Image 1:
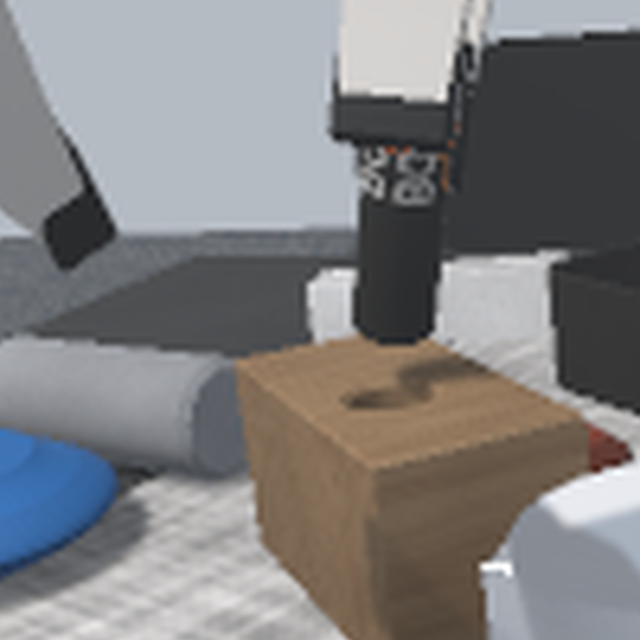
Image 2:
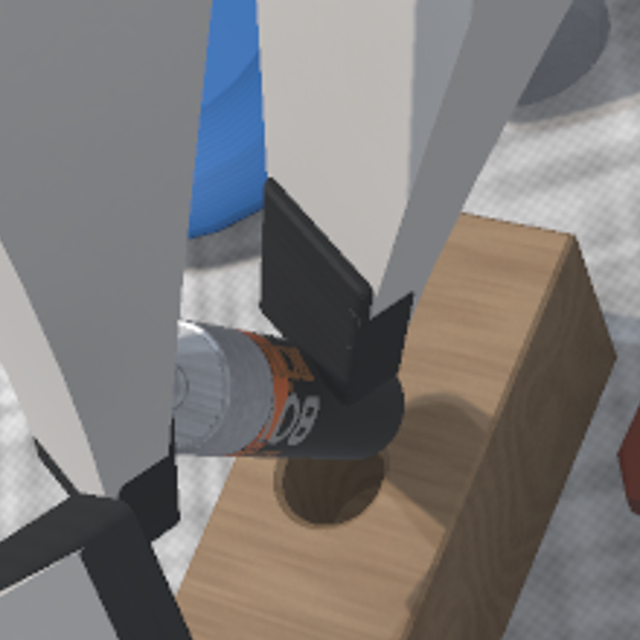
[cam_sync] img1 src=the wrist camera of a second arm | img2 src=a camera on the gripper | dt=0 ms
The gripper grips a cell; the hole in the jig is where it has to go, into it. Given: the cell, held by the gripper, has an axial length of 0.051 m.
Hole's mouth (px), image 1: (390, 394)
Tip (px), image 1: (393, 324)
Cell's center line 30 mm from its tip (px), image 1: (407, 167)
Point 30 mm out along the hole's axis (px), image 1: (369, 216)
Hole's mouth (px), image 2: (330, 472)
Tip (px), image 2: (355, 405)
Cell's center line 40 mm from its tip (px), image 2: (214, 391)
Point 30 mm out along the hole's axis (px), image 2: (253, 378)
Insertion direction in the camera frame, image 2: [0.36, 0.26, 0.90]
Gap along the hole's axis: 10 mm
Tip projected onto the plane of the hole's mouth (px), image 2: (377, 436)
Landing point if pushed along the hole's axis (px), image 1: (399, 379)

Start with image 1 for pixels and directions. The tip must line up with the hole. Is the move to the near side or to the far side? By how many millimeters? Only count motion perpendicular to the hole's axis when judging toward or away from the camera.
Near side, 8 mm

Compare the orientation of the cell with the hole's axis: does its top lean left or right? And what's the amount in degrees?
Right, 10 degrees

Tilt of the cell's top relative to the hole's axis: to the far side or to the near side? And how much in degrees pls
Near side, 21 degrees

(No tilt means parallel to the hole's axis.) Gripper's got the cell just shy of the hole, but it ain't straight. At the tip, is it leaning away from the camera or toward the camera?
Away
